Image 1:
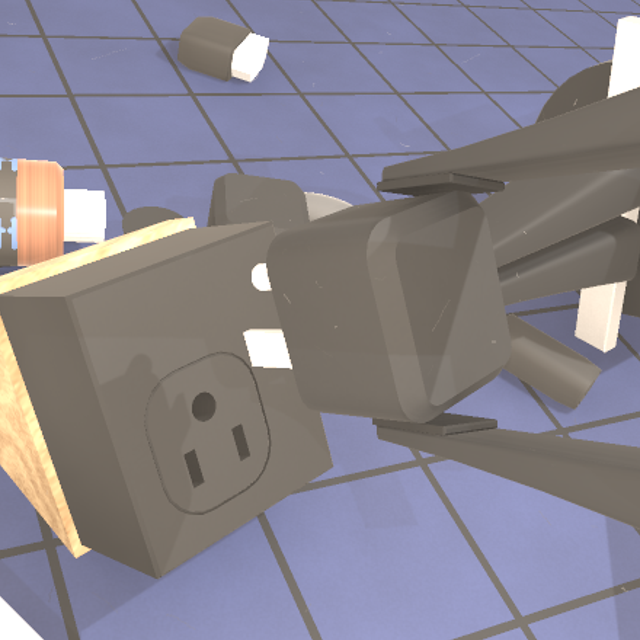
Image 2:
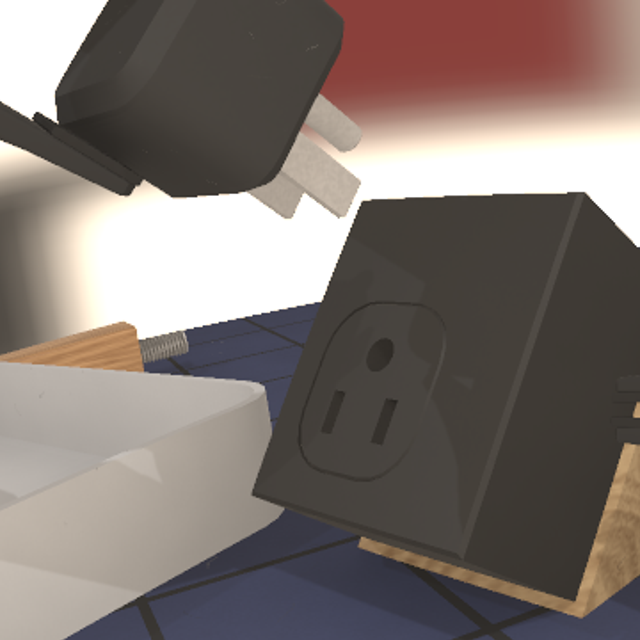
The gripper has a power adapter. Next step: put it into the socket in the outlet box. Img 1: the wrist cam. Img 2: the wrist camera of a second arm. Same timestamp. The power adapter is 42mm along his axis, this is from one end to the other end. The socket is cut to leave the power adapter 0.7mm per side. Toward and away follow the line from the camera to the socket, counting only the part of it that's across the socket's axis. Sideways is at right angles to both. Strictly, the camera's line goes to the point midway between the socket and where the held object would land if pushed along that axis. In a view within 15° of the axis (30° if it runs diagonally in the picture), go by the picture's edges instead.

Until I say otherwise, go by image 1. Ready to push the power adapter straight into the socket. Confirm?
Not yet. Shift the power adapter 2.5 cm toward the bottom of the picture and 0.9 cm further from the camera. Then guide it straight in.
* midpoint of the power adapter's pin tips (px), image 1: x=268, y=308
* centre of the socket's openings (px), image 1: x=211, y=432
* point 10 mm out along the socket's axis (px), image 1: x=241, y=439
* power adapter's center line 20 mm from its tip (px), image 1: x=347, y=306
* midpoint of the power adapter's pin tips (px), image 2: x=336, y=173
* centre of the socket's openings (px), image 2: x=368, y=387
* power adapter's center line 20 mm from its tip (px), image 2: x=244, y=100
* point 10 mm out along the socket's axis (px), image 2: x=326, y=365
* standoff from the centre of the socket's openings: 2.5 cm
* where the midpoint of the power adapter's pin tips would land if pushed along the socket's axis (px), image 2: x=435, y=246
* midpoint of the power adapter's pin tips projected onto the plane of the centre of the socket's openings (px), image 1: x=190, y=307
